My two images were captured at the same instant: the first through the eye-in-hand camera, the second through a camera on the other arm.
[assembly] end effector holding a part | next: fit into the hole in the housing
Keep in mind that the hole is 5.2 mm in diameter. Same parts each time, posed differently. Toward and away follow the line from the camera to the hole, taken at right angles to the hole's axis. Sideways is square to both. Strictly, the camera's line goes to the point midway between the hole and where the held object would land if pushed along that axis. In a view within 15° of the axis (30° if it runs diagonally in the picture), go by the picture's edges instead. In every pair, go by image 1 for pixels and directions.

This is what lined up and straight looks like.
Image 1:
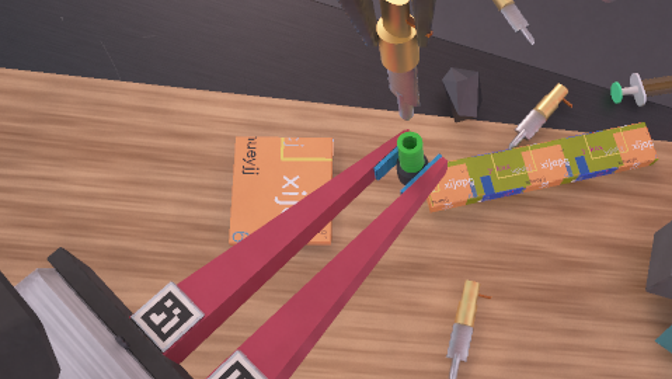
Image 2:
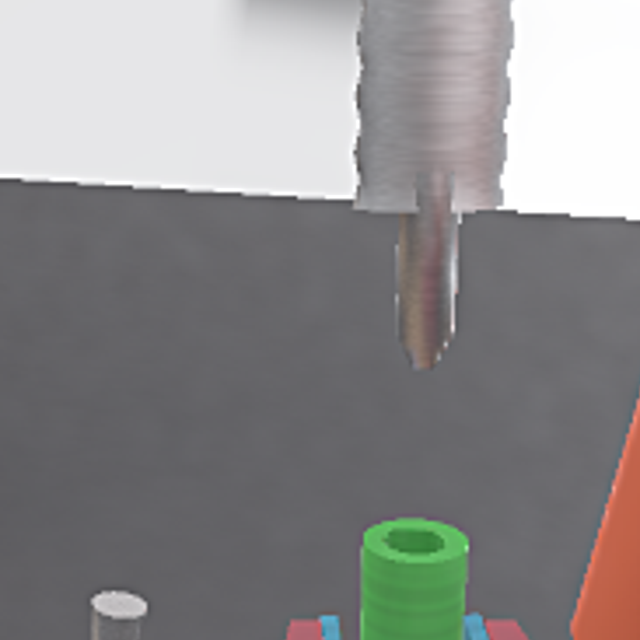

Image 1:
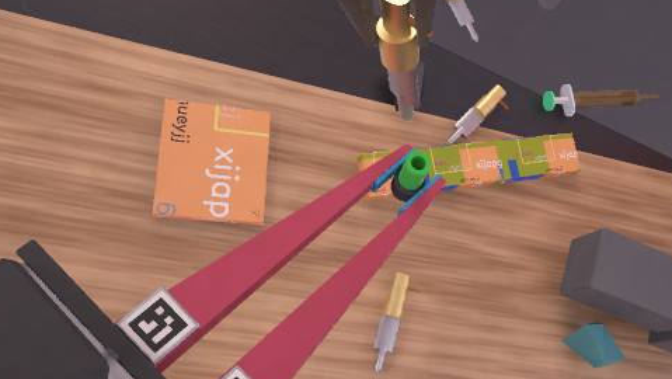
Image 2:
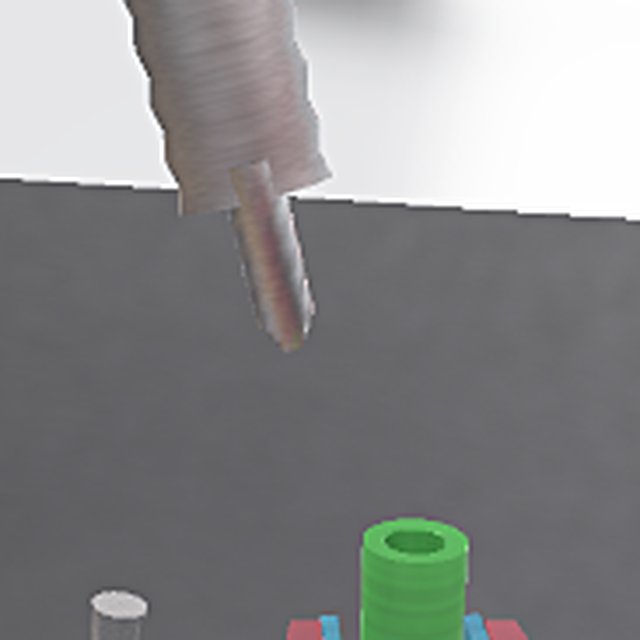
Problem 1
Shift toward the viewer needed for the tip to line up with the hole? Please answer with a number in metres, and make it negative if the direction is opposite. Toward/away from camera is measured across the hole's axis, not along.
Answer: 0.004
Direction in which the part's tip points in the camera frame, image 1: [0.00, 0.43, 0.90]

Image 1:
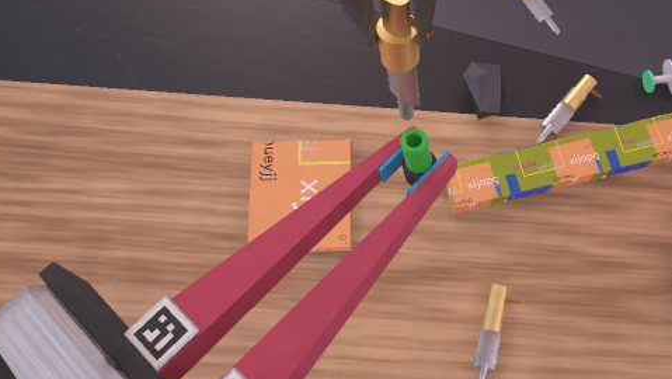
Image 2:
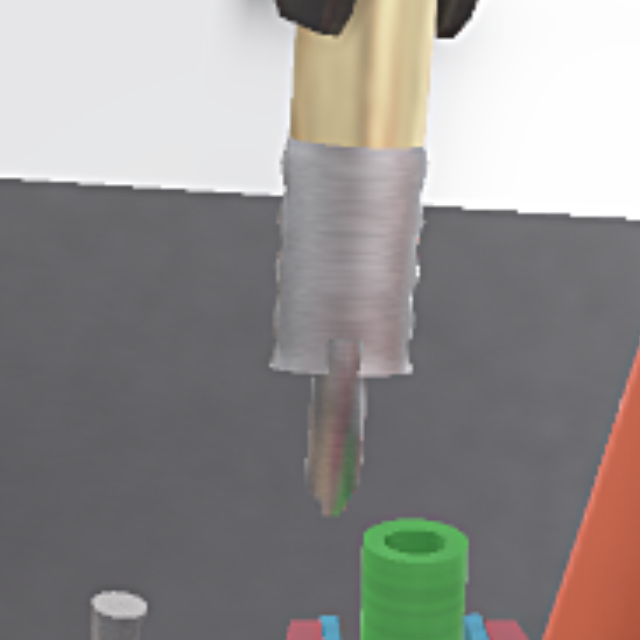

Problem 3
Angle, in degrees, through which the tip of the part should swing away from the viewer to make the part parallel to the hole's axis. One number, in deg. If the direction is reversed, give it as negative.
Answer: -1

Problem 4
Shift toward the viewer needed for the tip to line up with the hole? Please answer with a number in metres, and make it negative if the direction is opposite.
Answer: 0.008
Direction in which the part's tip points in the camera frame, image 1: [0.00, 0.43, 0.90]

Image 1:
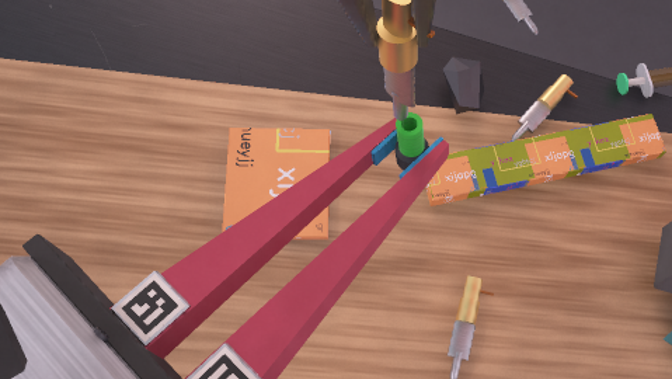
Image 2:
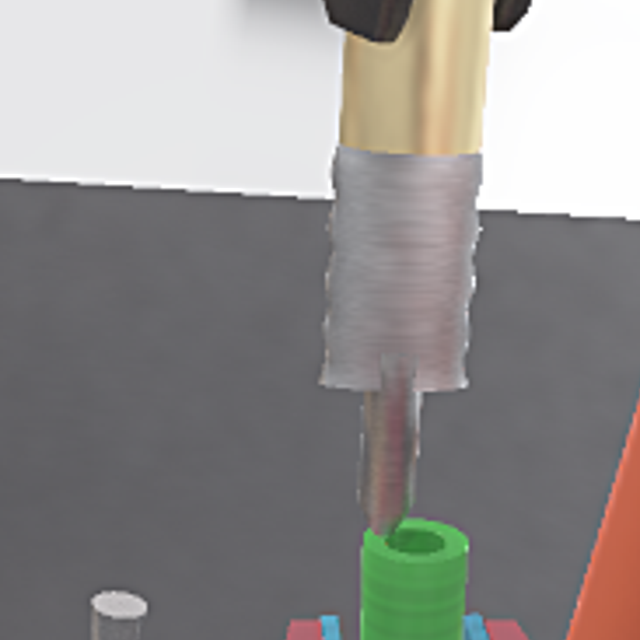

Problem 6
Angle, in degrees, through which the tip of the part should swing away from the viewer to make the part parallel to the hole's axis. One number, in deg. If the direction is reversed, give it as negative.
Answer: 0

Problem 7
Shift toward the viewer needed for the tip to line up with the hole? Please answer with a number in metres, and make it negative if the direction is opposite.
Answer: 0.002
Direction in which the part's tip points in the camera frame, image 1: [-0.05, 0.43, 0.90]

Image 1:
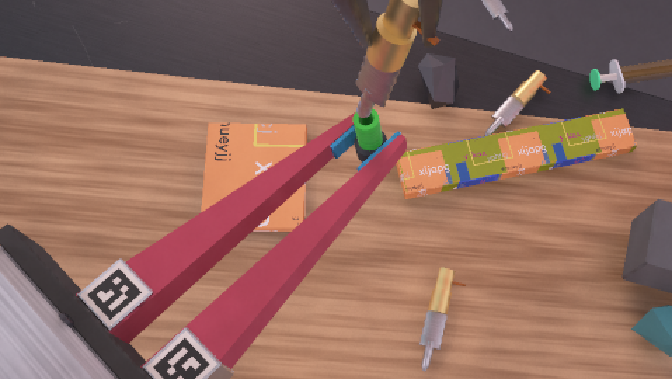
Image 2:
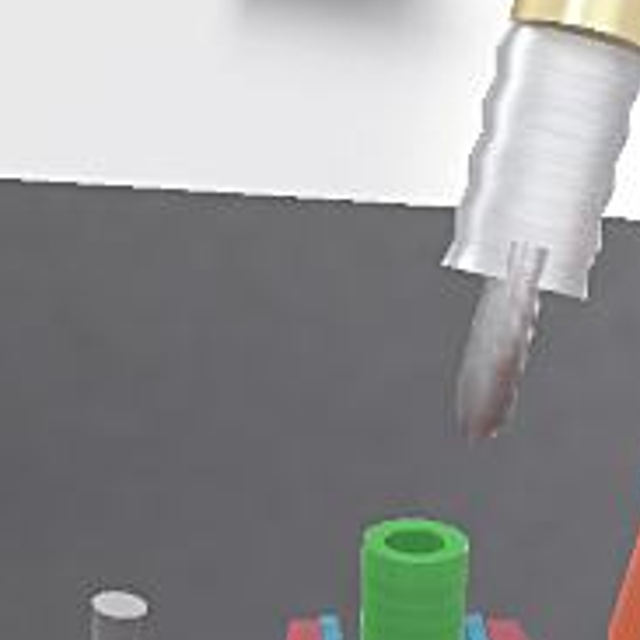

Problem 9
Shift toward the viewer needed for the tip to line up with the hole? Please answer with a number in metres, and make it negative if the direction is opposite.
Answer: -0.005
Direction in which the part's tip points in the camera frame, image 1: [-0.32, 0.41, 0.85]

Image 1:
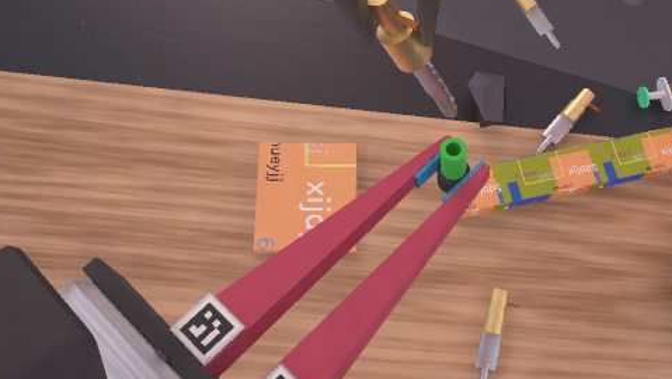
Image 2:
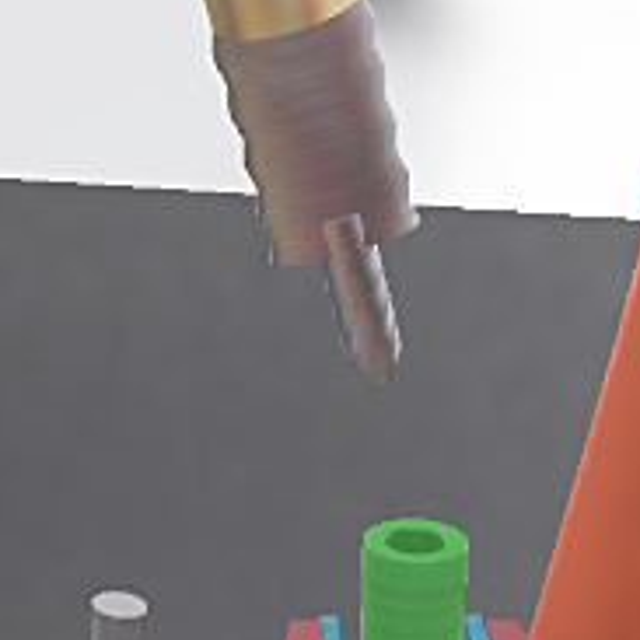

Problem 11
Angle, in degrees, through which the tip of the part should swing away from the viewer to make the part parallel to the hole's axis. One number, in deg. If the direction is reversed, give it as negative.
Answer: 0

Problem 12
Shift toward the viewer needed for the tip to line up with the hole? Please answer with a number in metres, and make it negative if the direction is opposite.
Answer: 0.005
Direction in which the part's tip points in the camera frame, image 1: [0.35, 0.41, 0.84]
